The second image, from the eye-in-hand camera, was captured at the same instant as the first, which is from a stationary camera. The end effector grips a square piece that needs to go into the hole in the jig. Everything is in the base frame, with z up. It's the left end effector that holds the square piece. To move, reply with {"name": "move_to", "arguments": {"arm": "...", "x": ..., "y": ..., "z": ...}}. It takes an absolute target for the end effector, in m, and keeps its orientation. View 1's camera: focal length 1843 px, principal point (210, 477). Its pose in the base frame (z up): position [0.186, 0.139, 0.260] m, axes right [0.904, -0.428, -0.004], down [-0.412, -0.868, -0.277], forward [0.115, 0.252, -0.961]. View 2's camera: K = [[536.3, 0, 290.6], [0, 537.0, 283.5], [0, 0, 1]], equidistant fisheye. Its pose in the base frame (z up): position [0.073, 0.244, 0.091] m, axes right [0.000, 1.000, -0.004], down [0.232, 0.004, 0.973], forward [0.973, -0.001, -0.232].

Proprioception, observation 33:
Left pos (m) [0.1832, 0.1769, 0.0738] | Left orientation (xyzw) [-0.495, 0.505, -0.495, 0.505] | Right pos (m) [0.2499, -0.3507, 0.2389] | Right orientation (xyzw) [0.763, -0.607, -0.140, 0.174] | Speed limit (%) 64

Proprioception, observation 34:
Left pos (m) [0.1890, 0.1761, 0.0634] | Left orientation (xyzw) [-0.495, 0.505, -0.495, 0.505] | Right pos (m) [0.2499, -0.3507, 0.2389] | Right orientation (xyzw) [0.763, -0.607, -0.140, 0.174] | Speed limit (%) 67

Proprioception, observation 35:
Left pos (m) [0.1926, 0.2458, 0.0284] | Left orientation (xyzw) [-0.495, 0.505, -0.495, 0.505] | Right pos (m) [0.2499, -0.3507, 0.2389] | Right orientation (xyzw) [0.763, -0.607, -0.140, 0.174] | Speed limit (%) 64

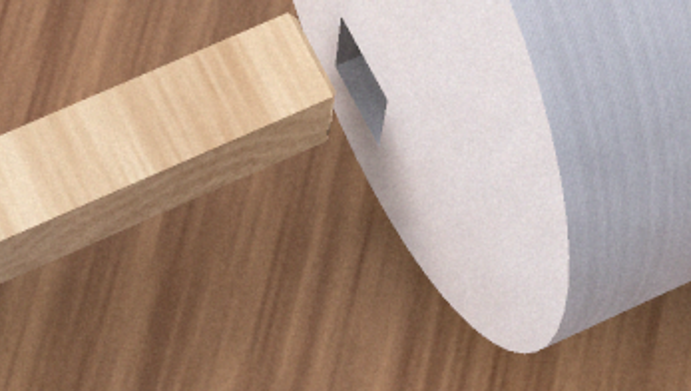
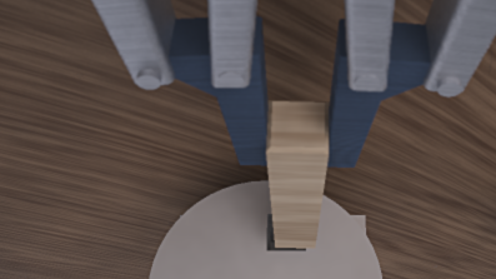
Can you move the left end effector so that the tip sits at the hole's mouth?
{"name": "move_to", "arguments": {"arm": "left", "x": 0.1983, "y": 0.2425, "z": 0.0274}}
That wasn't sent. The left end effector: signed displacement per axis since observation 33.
[0.0094, 0.0689, -0.0454]
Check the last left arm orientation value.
[-0.495, 0.505, -0.495, 0.505]
